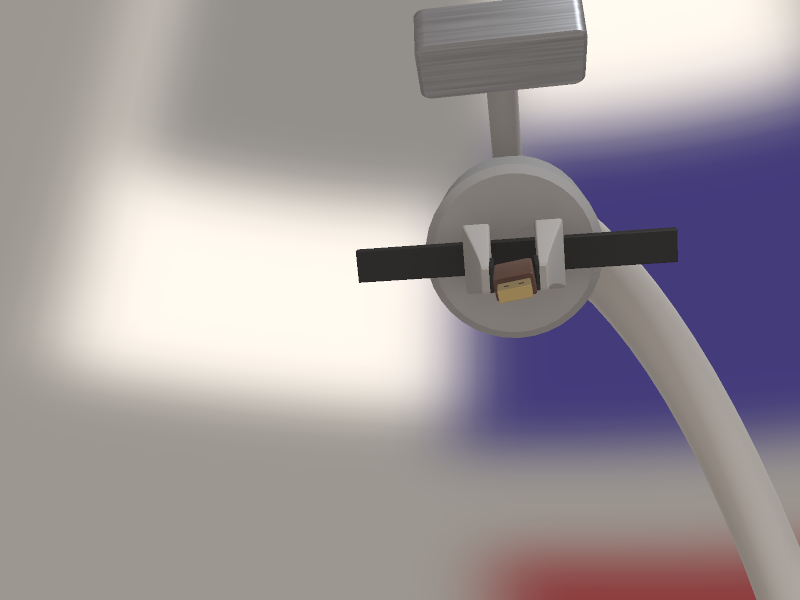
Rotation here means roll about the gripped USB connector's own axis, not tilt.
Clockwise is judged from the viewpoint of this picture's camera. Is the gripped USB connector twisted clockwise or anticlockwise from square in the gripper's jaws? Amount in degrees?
8° anticlockwise

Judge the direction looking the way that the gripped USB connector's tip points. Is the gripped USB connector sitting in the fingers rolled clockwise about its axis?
yes

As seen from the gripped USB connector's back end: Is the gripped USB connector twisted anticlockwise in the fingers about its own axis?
no

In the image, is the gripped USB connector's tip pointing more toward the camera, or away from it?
toward
